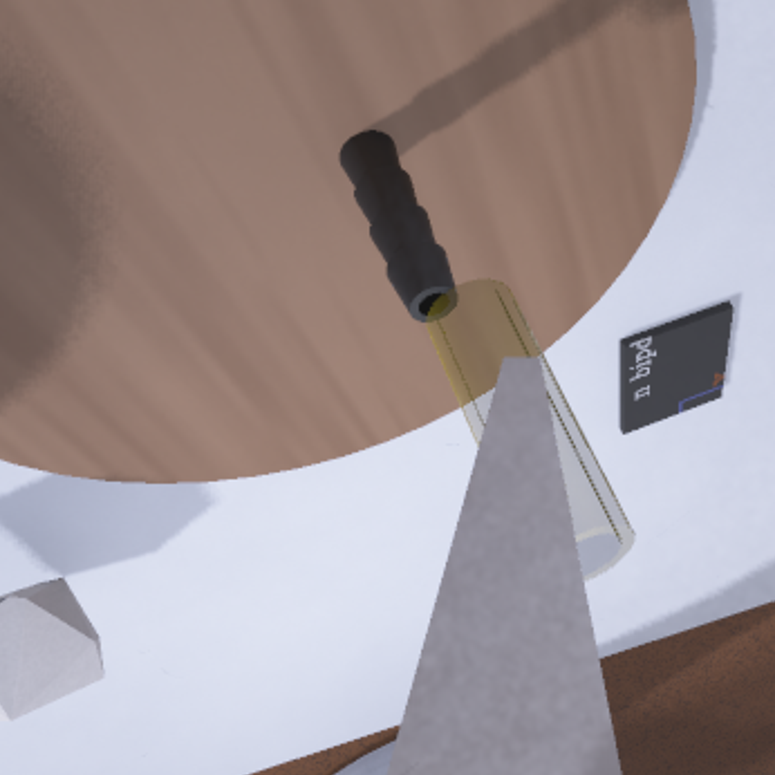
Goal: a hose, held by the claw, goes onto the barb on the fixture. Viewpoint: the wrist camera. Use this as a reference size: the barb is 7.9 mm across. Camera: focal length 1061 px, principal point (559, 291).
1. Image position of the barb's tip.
(434, 304)
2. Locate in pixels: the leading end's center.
(469, 310)
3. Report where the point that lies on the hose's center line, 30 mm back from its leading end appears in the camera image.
(563, 511)
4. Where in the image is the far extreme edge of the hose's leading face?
(480, 335)
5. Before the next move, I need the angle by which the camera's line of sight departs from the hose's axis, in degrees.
51 degrees
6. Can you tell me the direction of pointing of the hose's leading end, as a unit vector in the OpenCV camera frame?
[-0.38, -0.70, 0.61]
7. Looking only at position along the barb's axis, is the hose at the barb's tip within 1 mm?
Yes
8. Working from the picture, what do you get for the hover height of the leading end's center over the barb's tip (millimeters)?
0 mm
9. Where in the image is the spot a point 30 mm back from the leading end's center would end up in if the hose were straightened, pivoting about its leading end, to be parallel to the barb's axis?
(563, 511)
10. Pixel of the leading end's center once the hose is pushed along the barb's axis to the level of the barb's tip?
(469, 309)
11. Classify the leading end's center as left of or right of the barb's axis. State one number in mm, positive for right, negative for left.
+4
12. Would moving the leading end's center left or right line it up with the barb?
Left
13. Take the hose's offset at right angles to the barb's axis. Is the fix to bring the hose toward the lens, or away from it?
Toward the lens, 4 mm.
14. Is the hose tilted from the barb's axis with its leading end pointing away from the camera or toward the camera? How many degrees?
0 degrees
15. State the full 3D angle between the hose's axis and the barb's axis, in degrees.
0 degrees
